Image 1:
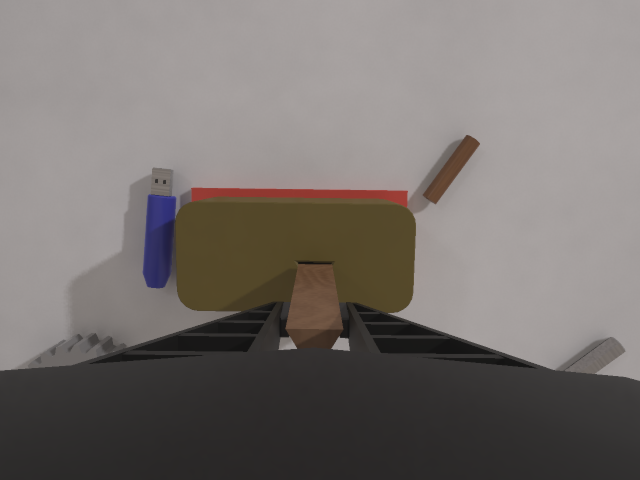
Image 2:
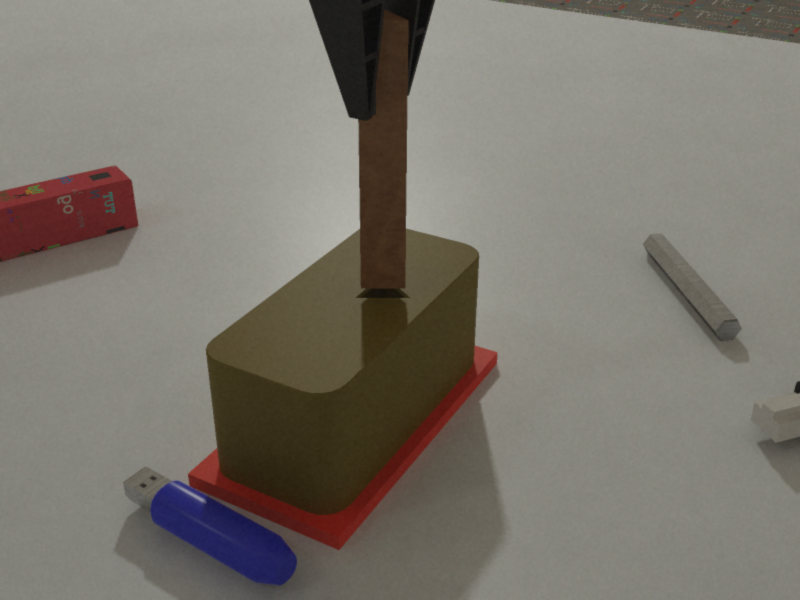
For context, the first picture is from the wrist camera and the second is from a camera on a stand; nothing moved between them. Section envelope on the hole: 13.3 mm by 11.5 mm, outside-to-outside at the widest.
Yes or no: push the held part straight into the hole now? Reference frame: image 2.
Yes. It's lined up and straight, so slide it straight in.
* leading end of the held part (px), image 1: (315, 273)
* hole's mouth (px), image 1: (314, 272)
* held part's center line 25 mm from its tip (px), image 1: (314, 289)
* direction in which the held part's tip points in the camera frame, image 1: [-0.01, -0.14, 0.99]
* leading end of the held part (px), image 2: (383, 281)
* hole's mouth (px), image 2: (382, 289)
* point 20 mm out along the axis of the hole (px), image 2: (382, 227)
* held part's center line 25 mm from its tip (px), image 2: (383, 202)
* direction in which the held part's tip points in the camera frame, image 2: [0.00, 0.86, 0.51]
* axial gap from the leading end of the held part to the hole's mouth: 3 mm
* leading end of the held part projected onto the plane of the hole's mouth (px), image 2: (383, 289)
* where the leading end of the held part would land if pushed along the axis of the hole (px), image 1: (315, 272)
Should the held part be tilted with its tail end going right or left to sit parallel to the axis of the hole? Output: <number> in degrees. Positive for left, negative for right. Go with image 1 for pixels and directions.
0
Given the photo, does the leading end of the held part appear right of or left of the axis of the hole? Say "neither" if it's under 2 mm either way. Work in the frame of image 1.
neither
